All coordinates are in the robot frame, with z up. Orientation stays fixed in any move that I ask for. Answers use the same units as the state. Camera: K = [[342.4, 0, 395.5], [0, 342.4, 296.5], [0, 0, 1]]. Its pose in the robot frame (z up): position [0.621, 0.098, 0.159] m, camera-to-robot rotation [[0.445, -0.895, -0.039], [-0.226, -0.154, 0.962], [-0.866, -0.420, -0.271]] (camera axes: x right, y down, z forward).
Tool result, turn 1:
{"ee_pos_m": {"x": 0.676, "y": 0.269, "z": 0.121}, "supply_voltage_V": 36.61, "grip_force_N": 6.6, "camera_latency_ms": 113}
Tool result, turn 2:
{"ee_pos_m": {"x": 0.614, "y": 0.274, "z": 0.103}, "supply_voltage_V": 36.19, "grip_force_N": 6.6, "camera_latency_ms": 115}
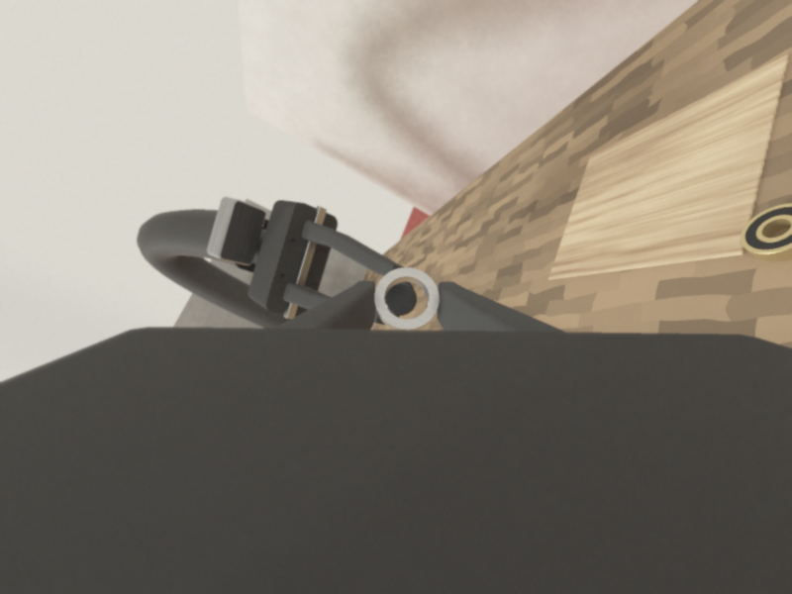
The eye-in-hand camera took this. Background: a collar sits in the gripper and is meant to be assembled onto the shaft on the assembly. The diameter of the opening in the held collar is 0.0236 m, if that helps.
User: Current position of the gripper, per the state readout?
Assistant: {"x": 0.614, "y": 0.274, "z": 0.103}
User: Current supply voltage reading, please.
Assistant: 36.19 V
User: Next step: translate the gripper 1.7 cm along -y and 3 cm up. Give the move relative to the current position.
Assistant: {"x": 0.000, "y": -0.017, "z": 0.030}
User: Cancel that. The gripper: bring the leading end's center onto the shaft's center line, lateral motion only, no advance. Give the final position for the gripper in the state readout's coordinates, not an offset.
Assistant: {"x": 0.612, "y": 0.274, "z": 0.102}
